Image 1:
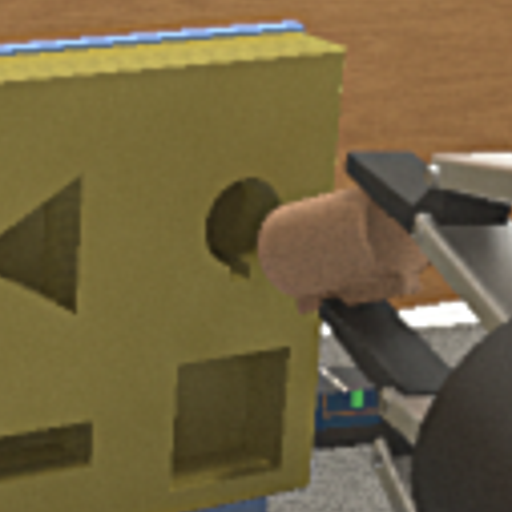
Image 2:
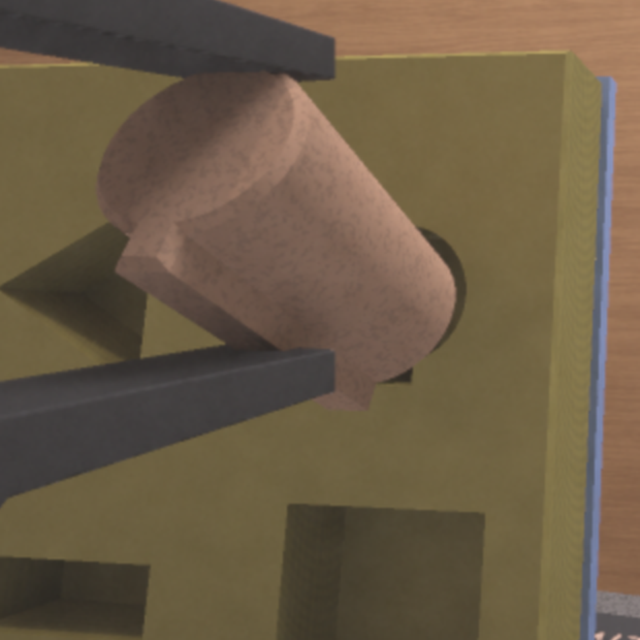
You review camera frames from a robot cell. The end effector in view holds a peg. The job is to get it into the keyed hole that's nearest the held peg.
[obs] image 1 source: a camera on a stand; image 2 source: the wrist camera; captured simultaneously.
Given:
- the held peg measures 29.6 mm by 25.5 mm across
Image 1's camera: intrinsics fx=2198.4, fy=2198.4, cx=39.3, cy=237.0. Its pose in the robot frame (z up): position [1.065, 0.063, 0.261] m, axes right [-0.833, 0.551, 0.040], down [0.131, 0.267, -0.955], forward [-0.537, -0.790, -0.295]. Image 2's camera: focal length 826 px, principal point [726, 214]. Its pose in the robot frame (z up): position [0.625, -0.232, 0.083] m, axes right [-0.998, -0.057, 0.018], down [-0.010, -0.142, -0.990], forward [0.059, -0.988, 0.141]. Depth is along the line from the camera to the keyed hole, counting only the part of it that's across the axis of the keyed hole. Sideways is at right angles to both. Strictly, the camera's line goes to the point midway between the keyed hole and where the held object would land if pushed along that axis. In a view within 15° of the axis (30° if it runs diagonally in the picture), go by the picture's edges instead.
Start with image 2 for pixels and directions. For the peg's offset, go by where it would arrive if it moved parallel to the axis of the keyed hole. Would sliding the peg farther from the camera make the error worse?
No
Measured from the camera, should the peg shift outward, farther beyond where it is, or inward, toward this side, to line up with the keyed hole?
Outward
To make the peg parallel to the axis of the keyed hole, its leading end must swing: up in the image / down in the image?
up
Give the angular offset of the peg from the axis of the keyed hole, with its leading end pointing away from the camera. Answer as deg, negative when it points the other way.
-1
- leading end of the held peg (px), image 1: [295, 251]
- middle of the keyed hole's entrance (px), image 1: [244, 223]
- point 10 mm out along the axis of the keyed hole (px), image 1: [265, 233]
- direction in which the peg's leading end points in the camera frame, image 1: [-0.46, 0.14, 0.87]
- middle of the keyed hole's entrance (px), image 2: [400, 293]
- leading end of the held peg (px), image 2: [382, 314]
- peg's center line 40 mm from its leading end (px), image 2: [236, 176]
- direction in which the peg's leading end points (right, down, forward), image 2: [0.11, 0.53, 0.84]
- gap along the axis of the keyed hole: 0.016 m
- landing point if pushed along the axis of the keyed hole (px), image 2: [429, 316]
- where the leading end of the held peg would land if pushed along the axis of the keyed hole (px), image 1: [260, 235]
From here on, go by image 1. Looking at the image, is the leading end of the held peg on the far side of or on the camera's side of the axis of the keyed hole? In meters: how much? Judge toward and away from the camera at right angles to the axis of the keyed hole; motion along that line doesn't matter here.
far side, 0.007 m
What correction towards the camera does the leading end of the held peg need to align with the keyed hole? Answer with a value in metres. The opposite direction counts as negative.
0.007
